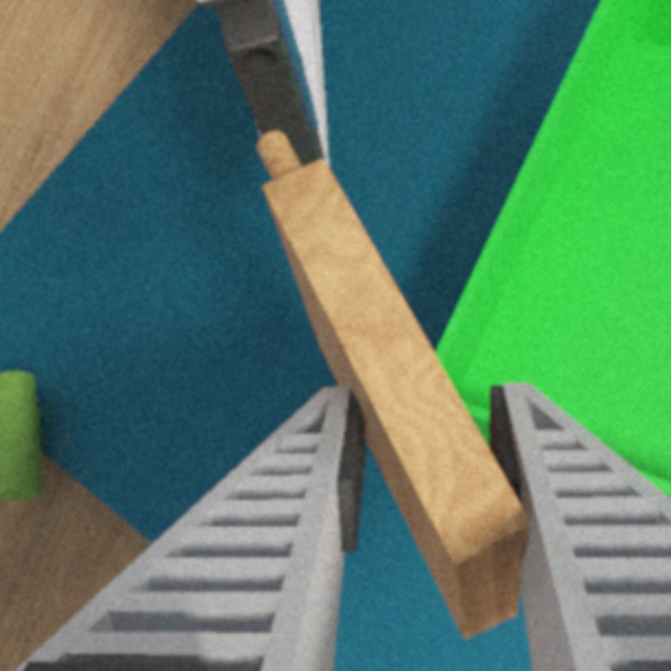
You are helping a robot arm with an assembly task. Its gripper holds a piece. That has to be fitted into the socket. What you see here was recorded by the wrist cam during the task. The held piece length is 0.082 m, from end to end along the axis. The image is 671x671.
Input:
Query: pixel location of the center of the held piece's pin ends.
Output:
[293, 213]
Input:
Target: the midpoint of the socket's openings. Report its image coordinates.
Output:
[283, 127]
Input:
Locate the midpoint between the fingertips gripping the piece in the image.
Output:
[426, 417]
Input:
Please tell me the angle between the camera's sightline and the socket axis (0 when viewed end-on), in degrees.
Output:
55°
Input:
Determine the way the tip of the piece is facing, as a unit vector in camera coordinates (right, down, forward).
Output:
[-0.39, -0.80, 0.46]
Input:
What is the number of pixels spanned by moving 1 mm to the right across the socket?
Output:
5.1
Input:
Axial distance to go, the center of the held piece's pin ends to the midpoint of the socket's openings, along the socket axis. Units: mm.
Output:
15.6 mm
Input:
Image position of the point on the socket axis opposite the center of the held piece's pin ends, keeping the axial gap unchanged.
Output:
[297, 196]
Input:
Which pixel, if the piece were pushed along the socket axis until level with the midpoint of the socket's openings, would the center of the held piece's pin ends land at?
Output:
[279, 146]
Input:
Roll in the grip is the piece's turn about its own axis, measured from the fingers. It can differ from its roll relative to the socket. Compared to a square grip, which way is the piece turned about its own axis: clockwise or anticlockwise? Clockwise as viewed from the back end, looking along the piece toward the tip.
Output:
anticlockwise
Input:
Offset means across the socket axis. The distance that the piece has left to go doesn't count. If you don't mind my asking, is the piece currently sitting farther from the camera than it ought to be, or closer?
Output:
farther
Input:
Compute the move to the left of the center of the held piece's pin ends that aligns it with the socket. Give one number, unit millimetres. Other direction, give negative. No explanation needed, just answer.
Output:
-1.4
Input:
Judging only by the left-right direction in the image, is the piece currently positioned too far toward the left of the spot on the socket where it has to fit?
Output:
Yes
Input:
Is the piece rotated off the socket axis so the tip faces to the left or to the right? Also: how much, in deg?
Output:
left, 12°
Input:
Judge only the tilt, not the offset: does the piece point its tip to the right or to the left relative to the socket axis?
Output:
left
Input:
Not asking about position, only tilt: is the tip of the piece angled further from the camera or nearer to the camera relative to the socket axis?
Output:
further
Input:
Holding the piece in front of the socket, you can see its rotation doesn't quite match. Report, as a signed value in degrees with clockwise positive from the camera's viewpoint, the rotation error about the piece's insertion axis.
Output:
+2 degrees
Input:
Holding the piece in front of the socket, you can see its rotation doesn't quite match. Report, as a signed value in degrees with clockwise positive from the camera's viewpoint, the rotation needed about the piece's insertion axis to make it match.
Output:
-2 degrees
